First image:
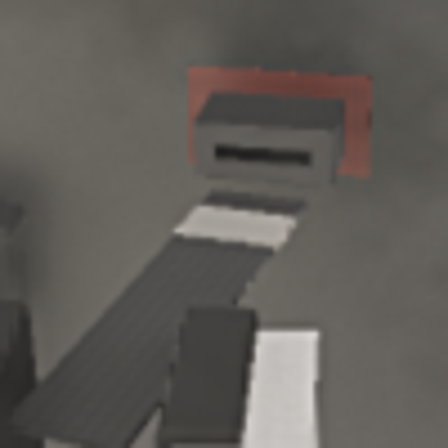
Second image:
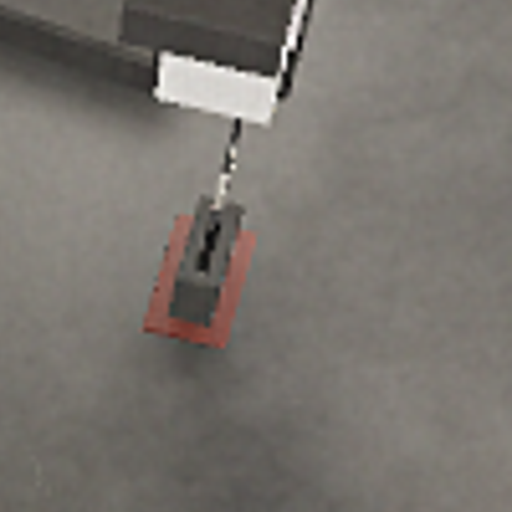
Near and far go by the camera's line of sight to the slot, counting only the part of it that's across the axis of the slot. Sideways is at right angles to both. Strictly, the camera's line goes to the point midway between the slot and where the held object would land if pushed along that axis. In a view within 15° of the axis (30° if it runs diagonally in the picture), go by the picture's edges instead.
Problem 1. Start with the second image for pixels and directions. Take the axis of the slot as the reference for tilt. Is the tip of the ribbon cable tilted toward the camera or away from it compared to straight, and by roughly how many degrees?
Toward the camera, 9.2°

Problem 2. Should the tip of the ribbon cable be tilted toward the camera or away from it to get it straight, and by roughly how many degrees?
Away from the camera, 9.2°

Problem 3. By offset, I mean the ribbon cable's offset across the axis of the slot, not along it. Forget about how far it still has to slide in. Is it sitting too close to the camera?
Yes
